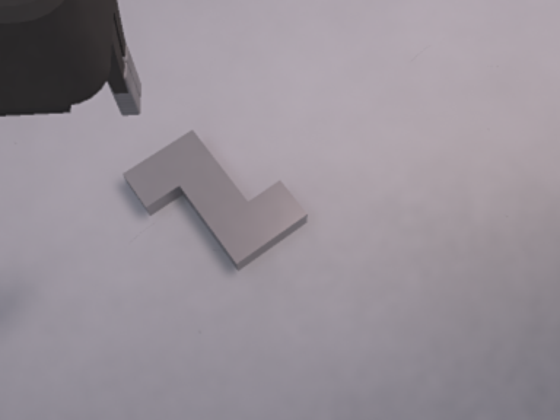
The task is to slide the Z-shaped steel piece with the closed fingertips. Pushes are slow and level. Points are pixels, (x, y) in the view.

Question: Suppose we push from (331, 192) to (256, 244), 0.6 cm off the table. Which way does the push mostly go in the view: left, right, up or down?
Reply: left

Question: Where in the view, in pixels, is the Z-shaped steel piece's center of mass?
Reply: (214, 198)

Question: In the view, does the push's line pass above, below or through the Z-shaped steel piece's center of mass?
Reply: Below it

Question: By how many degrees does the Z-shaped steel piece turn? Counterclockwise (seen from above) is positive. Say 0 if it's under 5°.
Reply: -28
